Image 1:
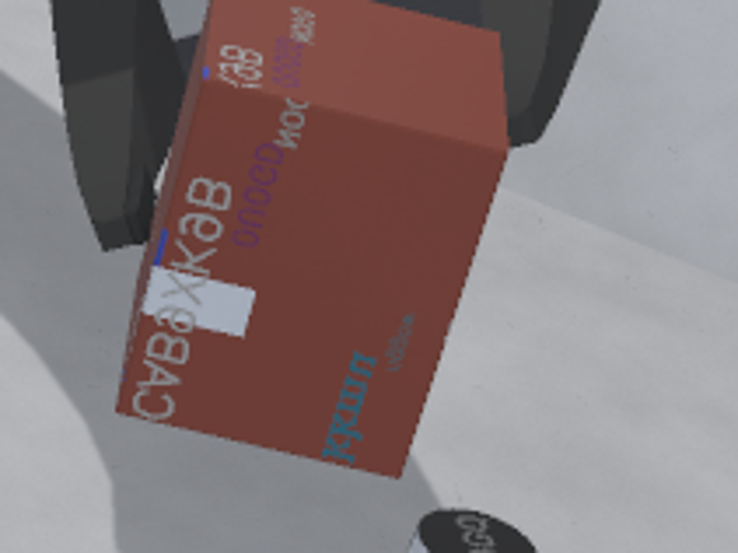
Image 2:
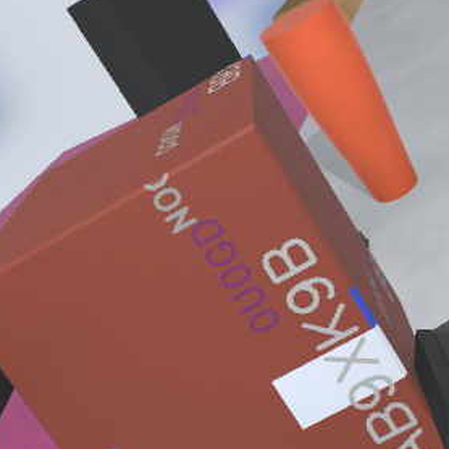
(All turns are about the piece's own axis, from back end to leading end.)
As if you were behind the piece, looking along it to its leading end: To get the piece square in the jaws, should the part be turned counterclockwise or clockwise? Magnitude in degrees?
31° clockwise

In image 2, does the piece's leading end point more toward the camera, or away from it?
Away
